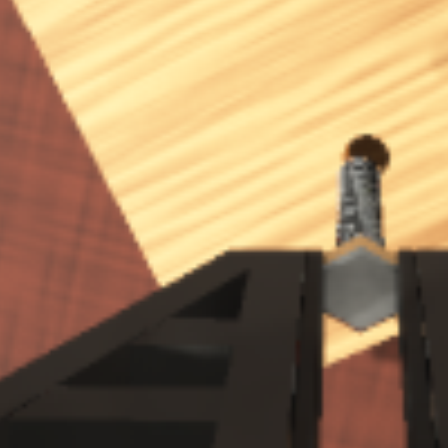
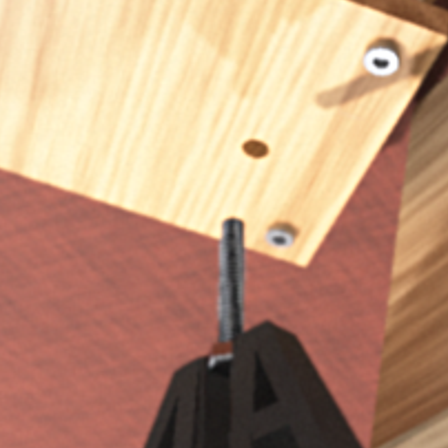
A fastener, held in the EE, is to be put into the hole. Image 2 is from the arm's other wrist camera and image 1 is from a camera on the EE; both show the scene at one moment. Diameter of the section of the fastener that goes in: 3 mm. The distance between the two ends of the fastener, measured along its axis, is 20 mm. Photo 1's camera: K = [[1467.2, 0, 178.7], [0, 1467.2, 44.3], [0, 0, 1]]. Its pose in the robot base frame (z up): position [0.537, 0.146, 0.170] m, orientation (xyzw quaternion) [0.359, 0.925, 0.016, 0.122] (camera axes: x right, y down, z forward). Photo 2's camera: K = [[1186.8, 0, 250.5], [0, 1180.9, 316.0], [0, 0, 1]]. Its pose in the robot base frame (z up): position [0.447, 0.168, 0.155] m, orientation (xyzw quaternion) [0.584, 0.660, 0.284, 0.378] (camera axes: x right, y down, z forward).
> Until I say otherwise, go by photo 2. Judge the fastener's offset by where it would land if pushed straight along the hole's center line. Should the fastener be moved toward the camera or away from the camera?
away from the camera
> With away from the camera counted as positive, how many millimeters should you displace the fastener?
1.4 mm
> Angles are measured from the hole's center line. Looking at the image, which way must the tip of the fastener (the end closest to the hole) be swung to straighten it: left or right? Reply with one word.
right
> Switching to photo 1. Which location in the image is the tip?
(359, 175)
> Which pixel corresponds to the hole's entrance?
(366, 157)
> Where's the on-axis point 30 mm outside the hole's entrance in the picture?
(320, 255)
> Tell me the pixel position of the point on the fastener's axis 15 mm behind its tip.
(360, 258)
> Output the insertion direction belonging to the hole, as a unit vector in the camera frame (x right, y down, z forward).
[0.21, -0.12, 0.97]
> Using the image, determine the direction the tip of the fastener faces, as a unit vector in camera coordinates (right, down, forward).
[0.11, -0.24, 0.96]
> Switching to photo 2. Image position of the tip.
(232, 223)
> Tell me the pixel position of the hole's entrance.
(255, 149)
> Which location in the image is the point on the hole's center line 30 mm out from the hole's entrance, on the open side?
(211, 345)
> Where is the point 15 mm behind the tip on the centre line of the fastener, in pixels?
(230, 329)
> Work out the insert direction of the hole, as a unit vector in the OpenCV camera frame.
[0.17, -0.82, 0.55]
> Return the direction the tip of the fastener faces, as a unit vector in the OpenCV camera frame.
[0.01, -0.84, 0.54]
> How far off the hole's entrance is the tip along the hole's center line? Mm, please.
13.5 mm
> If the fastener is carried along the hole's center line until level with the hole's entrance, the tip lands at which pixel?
(251, 140)
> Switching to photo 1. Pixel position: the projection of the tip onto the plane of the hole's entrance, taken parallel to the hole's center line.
(375, 140)
